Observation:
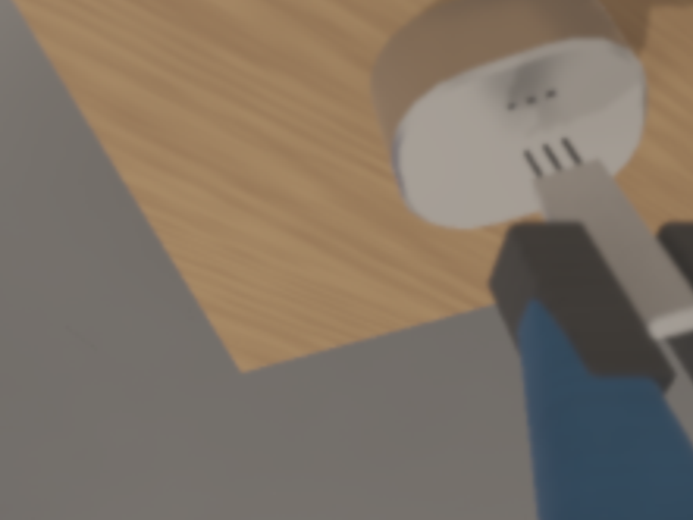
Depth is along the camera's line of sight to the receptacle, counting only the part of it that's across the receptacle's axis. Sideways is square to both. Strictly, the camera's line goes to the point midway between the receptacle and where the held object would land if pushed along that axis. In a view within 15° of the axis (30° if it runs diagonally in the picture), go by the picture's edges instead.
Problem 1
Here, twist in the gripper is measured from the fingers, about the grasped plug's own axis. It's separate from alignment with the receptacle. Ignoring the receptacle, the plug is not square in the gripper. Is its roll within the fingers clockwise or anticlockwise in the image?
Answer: Anticlockwise
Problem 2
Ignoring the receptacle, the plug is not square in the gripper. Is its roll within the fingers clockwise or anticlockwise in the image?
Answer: Anticlockwise
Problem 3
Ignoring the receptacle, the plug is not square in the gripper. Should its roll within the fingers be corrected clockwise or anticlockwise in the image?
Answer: Clockwise
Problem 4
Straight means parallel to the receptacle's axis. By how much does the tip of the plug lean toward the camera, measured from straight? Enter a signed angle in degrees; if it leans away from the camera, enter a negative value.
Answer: -5°
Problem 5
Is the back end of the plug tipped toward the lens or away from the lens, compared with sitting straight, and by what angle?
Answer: Toward the lens, 5°
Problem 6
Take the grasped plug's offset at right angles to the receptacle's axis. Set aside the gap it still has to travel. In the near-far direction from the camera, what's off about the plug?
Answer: It's too far from the camera.
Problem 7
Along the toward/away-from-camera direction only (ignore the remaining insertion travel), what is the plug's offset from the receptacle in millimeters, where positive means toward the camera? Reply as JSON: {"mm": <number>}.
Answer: {"mm": -6}
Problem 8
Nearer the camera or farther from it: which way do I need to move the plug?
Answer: Nearer the camera.
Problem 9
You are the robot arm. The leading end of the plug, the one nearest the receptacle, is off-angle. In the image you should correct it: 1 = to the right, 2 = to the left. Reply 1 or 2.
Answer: 1
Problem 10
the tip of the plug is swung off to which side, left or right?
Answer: left
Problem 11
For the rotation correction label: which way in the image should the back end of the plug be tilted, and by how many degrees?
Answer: Left, 4°
